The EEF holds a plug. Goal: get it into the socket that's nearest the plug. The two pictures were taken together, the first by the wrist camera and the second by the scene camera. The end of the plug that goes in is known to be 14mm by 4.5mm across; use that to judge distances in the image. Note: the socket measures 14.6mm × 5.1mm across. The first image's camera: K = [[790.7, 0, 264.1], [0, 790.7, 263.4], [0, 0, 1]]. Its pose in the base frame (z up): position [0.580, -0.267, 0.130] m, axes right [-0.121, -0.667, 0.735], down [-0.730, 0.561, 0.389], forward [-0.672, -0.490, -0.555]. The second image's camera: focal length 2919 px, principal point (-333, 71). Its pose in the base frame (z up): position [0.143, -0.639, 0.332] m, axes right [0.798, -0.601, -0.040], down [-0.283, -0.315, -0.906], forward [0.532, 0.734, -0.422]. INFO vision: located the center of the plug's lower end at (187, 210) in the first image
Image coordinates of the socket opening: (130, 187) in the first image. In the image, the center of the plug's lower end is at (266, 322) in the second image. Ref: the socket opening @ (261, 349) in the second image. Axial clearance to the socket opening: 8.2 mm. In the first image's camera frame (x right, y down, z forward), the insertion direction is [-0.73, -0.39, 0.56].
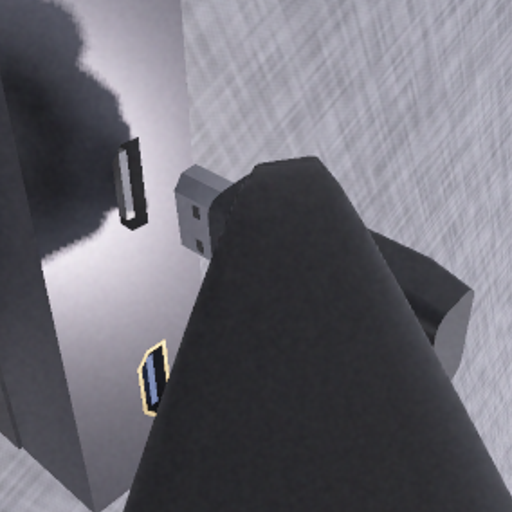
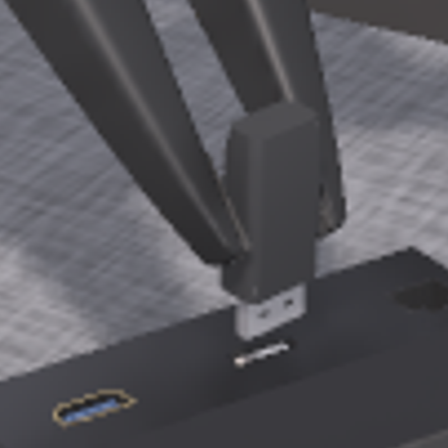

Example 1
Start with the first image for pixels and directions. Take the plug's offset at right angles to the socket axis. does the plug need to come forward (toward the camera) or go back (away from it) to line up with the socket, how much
forward, 4.1 mm

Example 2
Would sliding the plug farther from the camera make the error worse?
Yes

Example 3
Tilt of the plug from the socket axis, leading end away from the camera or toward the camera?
toward

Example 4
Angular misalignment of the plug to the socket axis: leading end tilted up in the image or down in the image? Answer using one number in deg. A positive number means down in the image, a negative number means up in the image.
-1

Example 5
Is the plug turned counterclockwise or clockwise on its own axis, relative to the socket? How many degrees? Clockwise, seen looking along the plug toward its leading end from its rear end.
counterclockwise, 5°

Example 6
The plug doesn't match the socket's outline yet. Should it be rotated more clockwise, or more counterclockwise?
It should be rotated more clockwise.
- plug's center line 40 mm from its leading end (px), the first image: (426, 337)
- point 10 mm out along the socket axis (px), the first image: (176, 212)
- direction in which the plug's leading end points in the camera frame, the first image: [-0.76, -0.41, 0.50]
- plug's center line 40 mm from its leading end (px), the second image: (273, 135)
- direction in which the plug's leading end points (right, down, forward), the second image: [0.07, 0.88, 0.47]
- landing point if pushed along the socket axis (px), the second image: (264, 361)
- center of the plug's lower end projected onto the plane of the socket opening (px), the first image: (150, 191)

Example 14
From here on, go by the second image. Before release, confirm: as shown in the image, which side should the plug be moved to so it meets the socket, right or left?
Left

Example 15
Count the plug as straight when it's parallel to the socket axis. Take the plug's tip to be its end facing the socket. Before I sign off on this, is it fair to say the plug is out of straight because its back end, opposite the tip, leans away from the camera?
No

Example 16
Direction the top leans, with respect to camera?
Toward the camera.
